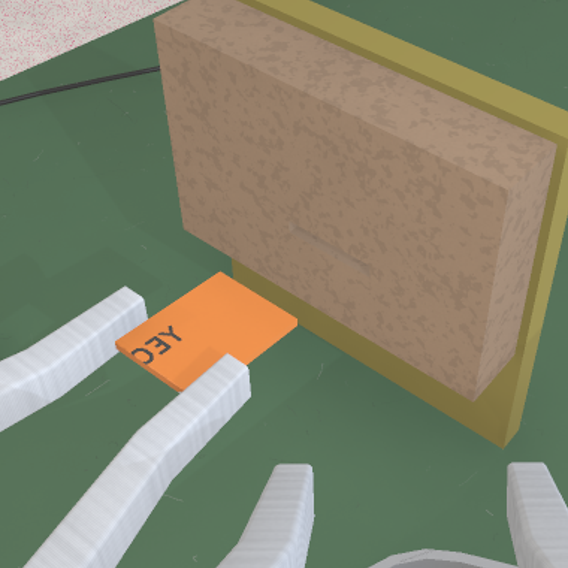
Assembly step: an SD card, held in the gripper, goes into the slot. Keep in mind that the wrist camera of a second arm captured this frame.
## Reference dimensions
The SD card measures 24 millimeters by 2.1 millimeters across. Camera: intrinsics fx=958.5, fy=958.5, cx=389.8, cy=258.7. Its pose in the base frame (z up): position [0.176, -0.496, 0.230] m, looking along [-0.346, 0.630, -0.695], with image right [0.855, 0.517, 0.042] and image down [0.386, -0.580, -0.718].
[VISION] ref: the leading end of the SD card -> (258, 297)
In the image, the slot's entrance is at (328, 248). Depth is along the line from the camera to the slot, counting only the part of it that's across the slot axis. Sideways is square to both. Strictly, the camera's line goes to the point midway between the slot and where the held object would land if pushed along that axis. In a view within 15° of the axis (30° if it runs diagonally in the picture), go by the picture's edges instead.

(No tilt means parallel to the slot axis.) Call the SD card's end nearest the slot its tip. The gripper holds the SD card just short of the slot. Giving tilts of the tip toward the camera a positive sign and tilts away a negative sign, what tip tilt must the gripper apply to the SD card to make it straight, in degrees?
+5°

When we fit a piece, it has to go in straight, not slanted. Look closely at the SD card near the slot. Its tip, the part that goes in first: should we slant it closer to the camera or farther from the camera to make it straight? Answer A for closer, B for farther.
A

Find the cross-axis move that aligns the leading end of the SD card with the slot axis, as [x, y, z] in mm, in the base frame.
[-0.2, 0.0, -3.5]

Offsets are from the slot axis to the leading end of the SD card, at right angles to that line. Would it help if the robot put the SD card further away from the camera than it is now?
Yes

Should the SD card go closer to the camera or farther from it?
Farther

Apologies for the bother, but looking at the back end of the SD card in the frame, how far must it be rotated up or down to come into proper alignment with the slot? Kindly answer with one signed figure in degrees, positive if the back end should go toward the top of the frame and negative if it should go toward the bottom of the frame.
-3°

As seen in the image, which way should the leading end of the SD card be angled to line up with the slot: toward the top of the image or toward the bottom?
top

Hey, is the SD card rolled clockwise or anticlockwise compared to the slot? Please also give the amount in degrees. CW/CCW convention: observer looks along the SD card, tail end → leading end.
0 degrees

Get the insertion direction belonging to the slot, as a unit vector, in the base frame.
[0.10, 1.00, 0.00]

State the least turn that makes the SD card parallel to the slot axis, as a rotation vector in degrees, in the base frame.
[6, -1, 0]

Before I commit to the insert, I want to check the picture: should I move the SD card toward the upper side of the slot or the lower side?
Move it toward the lower side in the picture.

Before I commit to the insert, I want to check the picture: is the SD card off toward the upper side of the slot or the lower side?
It's off toward the upper side in the picture.

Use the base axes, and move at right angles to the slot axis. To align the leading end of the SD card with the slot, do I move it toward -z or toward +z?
-z

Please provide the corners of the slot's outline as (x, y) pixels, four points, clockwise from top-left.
(289, 220), (370, 265), (369, 277), (289, 232)

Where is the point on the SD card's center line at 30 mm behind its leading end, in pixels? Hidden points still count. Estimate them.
(161, 367)

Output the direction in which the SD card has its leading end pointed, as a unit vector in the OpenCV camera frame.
[0.59, -0.46, 0.66]

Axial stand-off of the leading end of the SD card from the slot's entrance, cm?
2.6 cm

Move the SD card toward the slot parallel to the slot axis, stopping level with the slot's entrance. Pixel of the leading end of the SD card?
(329, 238)

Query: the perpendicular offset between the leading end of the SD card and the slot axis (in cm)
0.4 cm
